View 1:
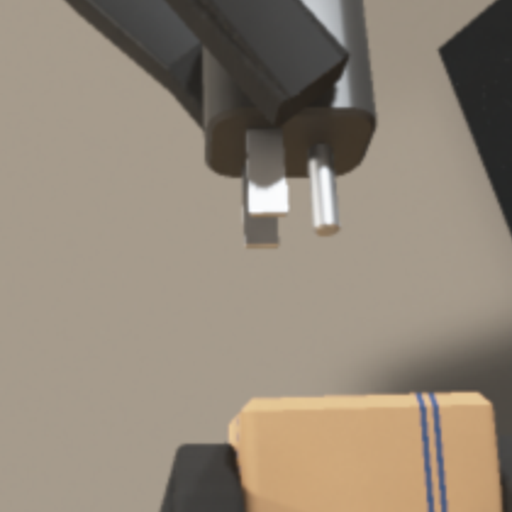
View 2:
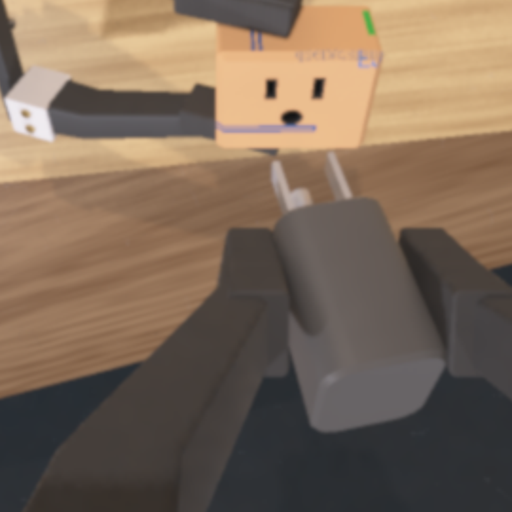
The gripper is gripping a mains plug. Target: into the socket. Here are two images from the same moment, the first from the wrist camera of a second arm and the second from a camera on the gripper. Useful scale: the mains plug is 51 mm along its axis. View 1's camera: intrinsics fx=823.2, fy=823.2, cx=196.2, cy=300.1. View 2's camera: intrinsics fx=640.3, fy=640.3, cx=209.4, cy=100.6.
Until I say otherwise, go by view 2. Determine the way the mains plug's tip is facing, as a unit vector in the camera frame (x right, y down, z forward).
[-0.18, -0.70, 0.69]

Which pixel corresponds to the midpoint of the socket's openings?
(293, 102)

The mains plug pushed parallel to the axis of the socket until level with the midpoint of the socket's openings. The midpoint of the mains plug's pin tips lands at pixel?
(289, 88)

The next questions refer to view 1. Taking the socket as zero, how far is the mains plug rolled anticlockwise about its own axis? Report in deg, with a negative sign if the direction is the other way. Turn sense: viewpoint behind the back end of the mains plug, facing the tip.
1

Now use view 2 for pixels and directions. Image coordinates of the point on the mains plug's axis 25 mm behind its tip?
(333, 271)

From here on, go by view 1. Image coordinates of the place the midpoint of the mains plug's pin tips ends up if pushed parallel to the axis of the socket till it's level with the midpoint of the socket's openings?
(303, 405)

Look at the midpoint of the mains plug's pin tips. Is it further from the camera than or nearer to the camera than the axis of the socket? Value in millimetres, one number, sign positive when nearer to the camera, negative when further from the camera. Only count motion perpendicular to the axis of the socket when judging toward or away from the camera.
2.2

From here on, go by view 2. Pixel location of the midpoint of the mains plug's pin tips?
(300, 178)

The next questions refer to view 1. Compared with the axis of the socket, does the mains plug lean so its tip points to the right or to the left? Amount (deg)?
1° right

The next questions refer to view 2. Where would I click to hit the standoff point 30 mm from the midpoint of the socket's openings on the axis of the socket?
(303, 189)

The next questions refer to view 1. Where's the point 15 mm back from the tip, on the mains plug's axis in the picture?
(288, 159)

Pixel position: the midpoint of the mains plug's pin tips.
(293, 232)

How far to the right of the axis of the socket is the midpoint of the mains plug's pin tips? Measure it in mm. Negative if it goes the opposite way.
-5.0

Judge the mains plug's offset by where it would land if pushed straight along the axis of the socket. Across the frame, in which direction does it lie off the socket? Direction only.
left

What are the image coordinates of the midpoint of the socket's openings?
(332, 404)

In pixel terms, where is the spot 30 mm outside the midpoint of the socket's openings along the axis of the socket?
(322, 236)

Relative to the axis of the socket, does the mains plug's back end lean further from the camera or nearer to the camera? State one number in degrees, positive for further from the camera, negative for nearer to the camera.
11

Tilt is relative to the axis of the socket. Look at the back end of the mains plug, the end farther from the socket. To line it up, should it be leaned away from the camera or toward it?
Toward it

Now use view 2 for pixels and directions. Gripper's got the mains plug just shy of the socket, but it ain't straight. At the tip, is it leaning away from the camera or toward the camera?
Toward
